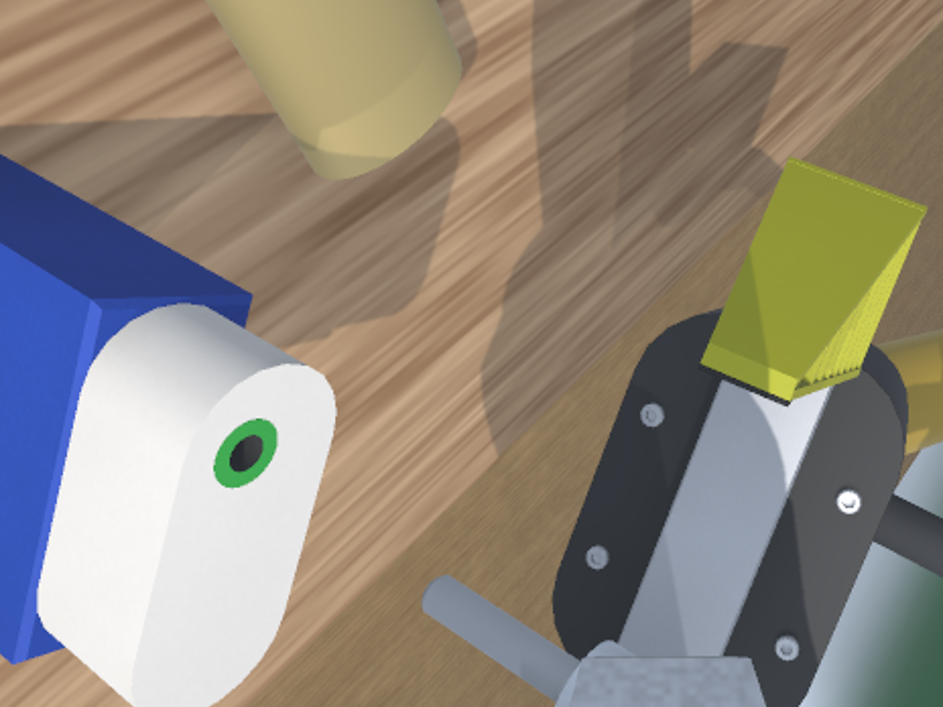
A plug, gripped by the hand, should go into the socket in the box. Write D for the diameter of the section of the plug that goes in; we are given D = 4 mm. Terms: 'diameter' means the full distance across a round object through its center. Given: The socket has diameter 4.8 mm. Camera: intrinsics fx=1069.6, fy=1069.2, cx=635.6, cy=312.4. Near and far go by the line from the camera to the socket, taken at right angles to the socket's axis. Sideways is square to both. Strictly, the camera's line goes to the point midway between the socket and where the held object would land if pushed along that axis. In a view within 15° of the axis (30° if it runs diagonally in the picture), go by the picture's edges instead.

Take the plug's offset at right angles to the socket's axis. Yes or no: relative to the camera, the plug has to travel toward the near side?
No
